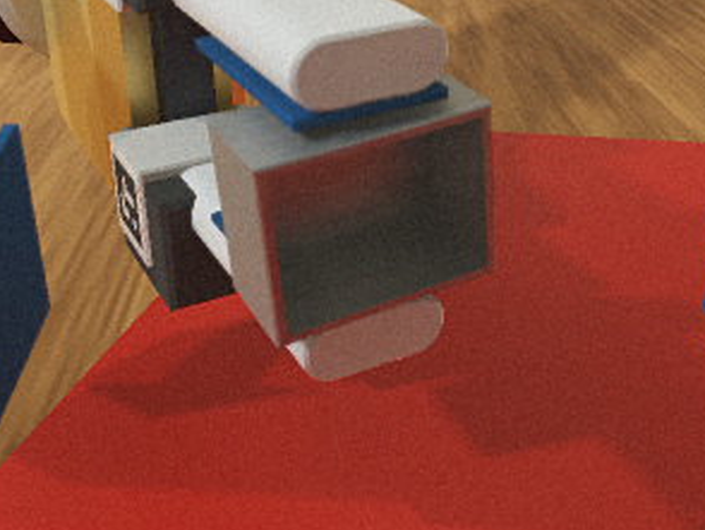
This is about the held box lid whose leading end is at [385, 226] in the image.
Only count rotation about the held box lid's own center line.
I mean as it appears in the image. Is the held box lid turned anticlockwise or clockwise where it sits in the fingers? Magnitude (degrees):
4° anticlockwise
